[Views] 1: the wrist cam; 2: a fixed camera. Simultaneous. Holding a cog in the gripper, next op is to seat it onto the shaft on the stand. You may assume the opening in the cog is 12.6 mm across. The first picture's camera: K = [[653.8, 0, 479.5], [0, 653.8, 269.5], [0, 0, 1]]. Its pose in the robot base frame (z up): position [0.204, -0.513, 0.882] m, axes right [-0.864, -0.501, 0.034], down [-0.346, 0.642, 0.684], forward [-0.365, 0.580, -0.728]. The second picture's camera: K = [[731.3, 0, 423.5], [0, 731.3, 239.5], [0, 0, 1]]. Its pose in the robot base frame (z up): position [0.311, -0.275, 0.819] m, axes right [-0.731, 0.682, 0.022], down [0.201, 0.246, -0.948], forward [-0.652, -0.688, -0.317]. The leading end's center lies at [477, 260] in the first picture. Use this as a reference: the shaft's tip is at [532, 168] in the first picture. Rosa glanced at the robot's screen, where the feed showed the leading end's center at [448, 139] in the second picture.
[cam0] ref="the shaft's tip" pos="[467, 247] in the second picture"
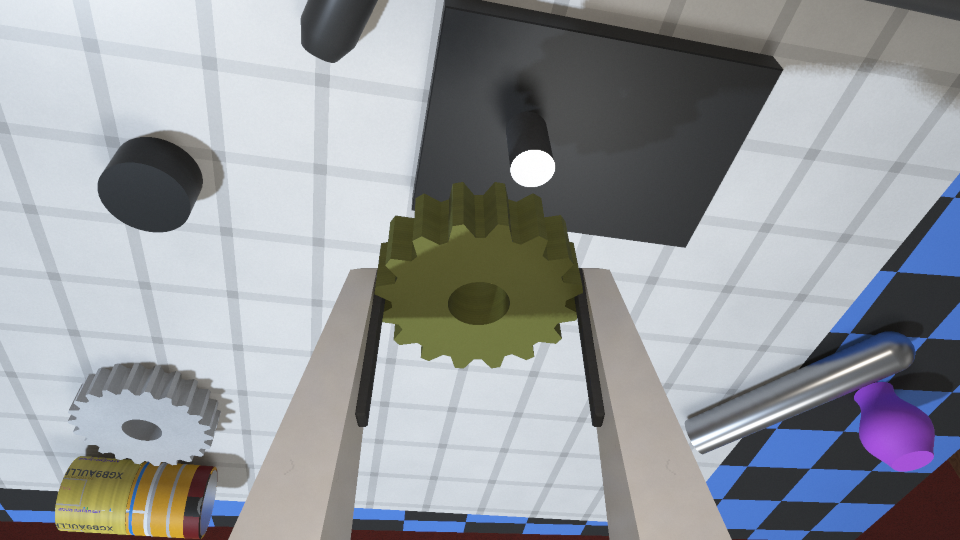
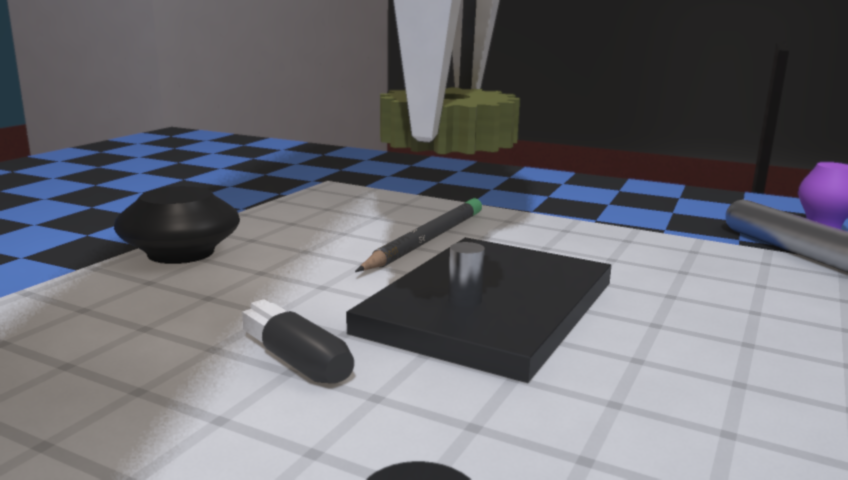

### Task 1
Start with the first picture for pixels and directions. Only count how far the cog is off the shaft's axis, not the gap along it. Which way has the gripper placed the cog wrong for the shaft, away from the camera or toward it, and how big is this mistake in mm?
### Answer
Toward the camera, 5.6 mm.
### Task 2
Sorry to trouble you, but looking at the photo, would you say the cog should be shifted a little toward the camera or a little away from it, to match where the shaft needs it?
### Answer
away
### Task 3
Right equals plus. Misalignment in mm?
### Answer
-15.4 mm
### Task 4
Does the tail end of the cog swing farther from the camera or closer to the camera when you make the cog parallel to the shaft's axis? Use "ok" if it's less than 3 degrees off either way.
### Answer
ok
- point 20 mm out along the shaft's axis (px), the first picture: [540, 215]
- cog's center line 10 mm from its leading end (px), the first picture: [478, 293]
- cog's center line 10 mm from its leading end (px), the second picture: [449, 106]
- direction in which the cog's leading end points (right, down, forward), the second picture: [-0.02, 0.95, 0.32]
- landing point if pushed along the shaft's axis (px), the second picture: [444, 261]
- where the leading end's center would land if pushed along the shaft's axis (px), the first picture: [472, 157]
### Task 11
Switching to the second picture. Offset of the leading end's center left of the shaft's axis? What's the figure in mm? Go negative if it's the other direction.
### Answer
7.5
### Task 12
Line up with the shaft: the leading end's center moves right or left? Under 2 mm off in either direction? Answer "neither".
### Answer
right
